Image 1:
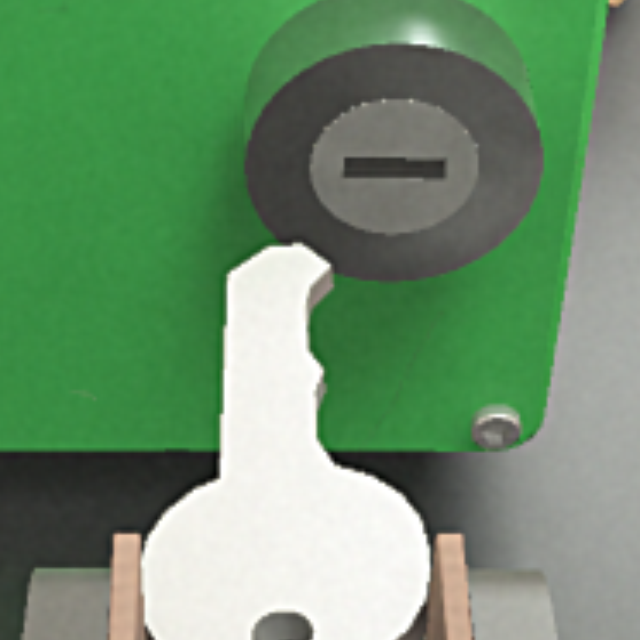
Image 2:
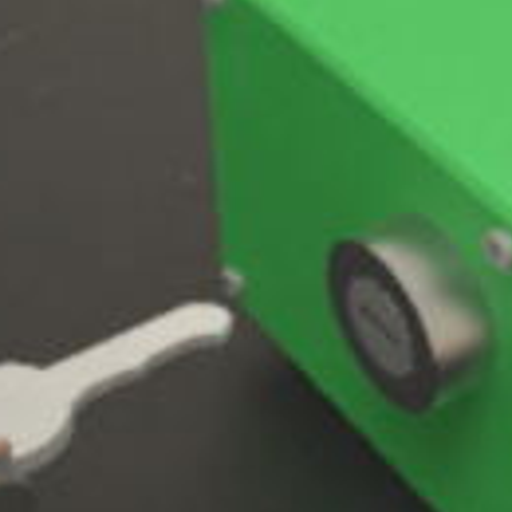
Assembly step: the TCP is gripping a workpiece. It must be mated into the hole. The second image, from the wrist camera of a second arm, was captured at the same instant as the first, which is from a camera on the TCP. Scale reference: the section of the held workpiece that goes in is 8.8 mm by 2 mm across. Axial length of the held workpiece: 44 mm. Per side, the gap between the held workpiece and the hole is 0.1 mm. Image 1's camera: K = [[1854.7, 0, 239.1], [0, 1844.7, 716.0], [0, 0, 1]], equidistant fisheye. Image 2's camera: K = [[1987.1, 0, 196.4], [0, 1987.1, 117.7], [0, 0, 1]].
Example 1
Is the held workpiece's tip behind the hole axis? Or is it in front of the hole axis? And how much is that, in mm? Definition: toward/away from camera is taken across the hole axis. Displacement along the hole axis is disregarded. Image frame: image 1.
5.3 mm in front
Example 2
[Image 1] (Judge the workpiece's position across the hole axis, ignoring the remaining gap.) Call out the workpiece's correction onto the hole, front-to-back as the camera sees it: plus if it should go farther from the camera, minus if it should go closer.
+5.3 mm
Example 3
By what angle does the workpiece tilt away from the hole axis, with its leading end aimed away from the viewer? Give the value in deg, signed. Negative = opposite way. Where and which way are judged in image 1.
1
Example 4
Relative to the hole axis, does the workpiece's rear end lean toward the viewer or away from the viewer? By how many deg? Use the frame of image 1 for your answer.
1° toward
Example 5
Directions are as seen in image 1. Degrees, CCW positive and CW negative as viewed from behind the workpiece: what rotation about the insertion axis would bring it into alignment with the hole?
-7°
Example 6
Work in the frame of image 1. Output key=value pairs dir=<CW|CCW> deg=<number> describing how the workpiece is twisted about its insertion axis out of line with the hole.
dir=CCW deg=7
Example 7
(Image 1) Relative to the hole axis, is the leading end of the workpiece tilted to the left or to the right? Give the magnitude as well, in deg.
1° right
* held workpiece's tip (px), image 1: x=286, y=256
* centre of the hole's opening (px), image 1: x=394, y=168
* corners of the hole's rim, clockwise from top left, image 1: x=343, y=156, x=446, y=158, x=444, y=179, x=342, y=177
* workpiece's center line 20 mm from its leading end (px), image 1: x=286, y=428
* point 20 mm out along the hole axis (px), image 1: x=408, y=313
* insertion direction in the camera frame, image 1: [0.00, -0.80, 0.61]
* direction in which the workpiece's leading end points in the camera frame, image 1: [0.02, -0.79, 0.61]
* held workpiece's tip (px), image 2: x=226, y=317
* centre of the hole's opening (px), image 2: x=380, y=327
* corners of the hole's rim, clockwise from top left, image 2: x=361, y=302, x=399, y=340, x=399, y=352, x=361, y=314
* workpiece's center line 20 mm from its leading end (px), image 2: x=97, y=376
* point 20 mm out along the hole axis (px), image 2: x=257, y=388
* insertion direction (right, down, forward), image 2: [0.85, -0.37, 0.38]
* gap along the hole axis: 18.4 mm
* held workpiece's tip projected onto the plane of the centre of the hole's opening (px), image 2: x=338, y=263
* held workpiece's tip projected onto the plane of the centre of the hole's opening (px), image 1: x=283, y=125
